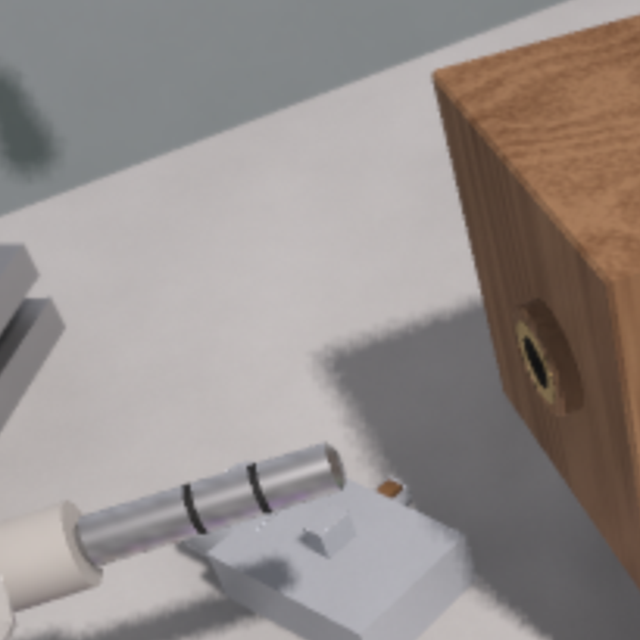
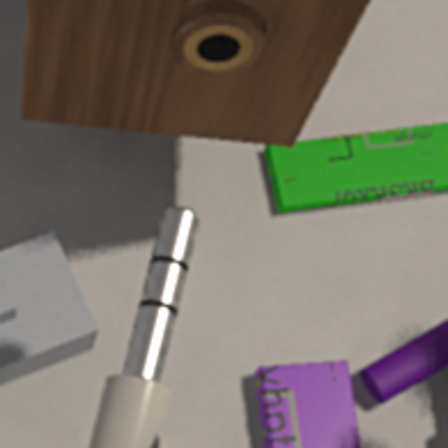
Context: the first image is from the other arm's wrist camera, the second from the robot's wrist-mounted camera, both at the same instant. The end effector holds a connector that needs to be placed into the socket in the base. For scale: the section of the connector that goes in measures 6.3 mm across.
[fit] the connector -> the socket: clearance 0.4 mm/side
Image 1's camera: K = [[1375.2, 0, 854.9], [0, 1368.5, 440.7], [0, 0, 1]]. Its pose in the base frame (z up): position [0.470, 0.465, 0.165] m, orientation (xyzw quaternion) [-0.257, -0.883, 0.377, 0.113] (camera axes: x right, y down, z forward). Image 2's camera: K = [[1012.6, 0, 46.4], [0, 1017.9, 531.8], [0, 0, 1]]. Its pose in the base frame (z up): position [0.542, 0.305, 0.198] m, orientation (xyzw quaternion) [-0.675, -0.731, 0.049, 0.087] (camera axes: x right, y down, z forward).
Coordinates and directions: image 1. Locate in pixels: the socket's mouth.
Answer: (536, 362)
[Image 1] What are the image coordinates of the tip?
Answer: (340, 464)
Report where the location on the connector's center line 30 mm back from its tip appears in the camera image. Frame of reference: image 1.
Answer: (82, 543)
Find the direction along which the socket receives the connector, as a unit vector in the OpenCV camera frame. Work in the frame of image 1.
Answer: [0.84, -0.37, 0.39]
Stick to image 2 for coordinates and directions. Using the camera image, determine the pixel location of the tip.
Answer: (181, 213)
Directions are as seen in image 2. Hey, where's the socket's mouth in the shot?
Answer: (218, 48)
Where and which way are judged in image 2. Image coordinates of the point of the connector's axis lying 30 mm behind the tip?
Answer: (138, 387)
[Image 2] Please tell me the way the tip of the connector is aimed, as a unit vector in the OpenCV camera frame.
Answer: [0.25, -0.96, 0.13]
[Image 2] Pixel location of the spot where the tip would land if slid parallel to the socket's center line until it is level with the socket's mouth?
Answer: (189, 74)
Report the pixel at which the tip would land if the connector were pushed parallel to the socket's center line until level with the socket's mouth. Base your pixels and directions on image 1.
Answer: (534, 391)
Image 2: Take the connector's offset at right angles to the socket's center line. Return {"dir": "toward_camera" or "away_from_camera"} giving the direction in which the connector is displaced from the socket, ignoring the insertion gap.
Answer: {"dir": "away_from_camera"}
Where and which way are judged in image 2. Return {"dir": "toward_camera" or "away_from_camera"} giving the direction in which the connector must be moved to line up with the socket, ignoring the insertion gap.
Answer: {"dir": "toward_camera"}
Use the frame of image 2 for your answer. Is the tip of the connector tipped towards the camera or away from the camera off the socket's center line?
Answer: towards
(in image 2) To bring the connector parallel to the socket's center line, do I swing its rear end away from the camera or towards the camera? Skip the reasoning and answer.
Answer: towards
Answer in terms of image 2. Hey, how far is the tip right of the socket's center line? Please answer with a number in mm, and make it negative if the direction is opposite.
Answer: -4.6
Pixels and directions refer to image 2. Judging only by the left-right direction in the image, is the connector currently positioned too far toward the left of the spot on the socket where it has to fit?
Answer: Yes
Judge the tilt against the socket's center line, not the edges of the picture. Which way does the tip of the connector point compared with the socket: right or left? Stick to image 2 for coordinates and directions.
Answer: Right
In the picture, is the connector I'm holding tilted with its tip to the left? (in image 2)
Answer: No
